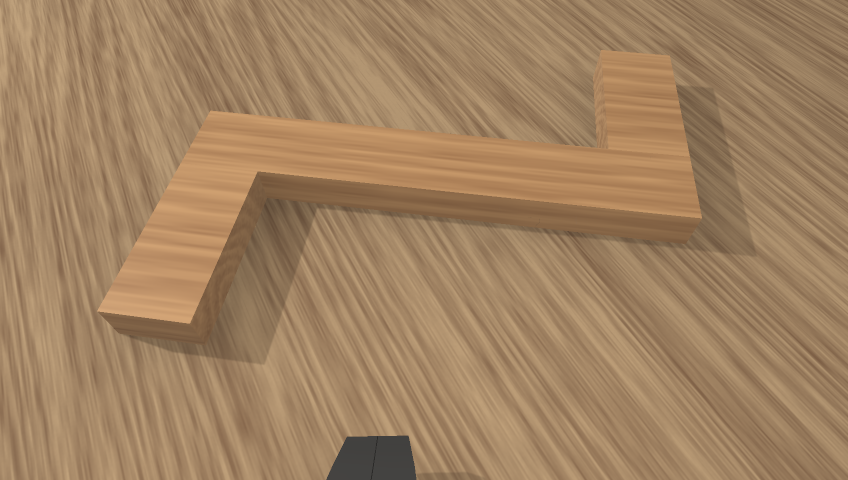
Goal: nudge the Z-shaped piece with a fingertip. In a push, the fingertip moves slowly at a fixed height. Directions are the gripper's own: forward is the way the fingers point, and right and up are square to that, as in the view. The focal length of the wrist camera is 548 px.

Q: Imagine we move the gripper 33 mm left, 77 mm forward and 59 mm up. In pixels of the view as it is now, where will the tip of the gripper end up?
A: (287, 141)

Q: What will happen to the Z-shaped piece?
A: It slides, and turns clockwise by about 10° (seen from above).
